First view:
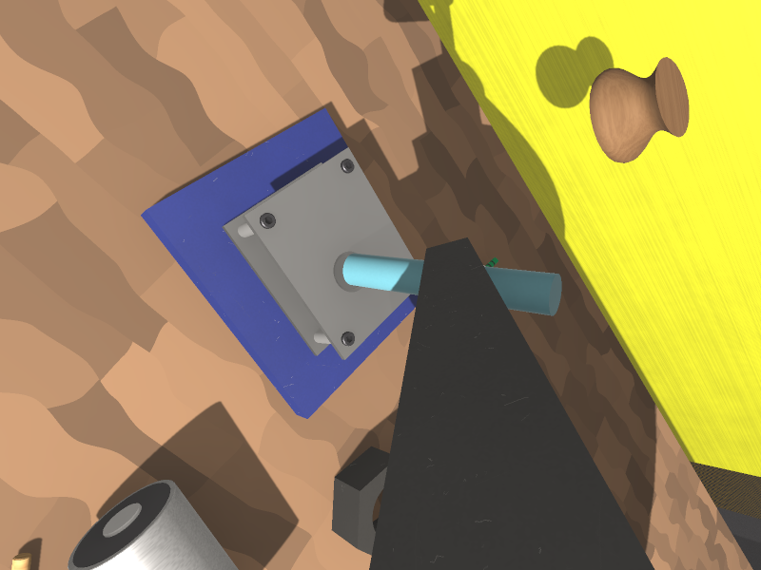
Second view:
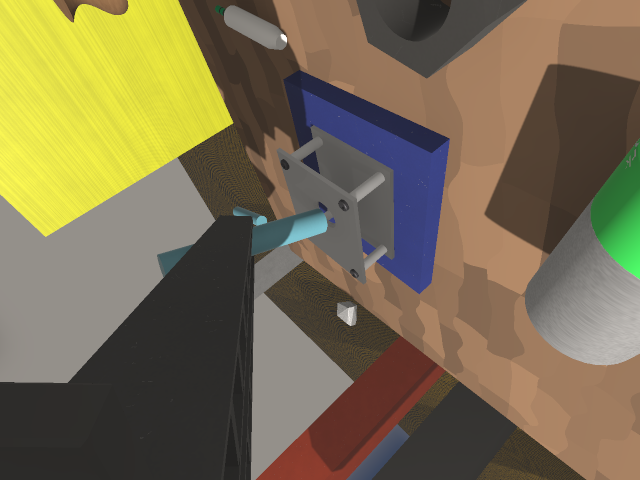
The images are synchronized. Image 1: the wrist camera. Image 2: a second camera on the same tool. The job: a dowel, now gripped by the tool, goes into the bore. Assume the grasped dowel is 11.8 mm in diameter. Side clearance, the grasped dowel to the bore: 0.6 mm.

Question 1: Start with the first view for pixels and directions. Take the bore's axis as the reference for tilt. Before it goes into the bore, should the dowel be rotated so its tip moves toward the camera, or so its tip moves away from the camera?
It should be rotated so its tip moves away from the camera.
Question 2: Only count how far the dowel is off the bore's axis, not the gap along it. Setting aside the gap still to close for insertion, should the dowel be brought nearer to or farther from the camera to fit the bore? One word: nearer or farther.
farther
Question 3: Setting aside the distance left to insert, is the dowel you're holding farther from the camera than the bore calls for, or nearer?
Nearer
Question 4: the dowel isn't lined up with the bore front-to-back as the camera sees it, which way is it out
forward, toward the camera
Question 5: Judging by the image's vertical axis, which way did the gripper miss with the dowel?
Up
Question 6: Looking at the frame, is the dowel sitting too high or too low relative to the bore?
Too high
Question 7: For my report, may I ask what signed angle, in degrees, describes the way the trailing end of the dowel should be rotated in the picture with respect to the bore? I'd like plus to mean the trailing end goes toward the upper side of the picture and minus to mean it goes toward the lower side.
+12.4°
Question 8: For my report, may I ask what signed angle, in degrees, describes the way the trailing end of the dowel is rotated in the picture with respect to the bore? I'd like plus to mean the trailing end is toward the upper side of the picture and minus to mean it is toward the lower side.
-12.4°
